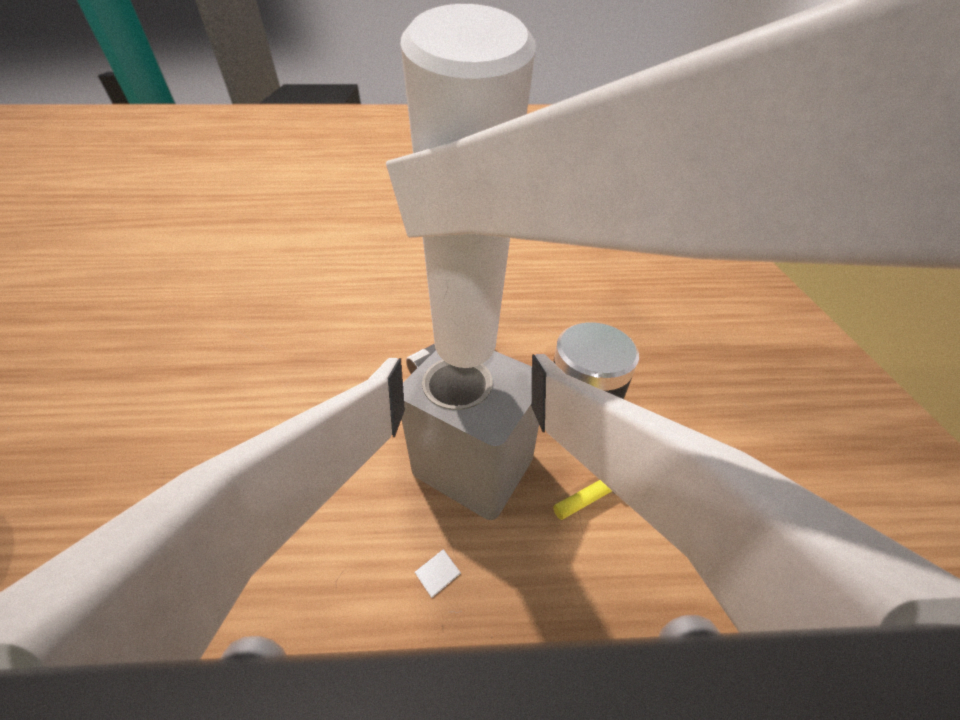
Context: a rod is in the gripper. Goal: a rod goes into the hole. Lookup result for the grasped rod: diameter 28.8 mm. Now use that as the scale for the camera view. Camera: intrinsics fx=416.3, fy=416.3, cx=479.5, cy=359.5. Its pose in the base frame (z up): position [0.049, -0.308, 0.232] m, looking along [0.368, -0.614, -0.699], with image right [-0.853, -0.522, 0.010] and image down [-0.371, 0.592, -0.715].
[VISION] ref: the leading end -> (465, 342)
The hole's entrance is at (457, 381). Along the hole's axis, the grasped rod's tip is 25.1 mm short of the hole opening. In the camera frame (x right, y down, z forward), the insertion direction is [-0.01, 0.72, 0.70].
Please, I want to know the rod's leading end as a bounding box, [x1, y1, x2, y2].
[439, 321, 491, 365]

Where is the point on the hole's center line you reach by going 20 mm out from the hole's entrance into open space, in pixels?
(456, 352)

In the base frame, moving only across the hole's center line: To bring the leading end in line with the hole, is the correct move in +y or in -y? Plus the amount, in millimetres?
+y, 3.3 mm

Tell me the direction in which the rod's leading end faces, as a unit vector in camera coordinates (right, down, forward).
[-0.04, 0.49, 0.87]

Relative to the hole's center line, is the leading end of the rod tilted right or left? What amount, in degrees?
Left, 1 deg

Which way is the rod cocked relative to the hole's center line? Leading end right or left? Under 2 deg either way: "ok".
ok

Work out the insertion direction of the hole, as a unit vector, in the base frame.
[0.00, 0.00, -1.00]

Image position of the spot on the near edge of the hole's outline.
(457, 403)

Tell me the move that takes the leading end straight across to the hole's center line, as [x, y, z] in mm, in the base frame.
[3.1, 3.3, 0.0]

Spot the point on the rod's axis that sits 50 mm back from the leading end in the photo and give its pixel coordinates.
(466, 271)

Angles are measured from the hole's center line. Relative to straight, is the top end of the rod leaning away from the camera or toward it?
It leans 16 degrees toward the camera.

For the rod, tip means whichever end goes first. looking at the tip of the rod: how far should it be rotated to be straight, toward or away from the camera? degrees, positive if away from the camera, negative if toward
-16°

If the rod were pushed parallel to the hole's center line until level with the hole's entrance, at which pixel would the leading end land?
(466, 379)

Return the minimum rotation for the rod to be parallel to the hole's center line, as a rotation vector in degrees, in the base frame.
[13, 10, 0]
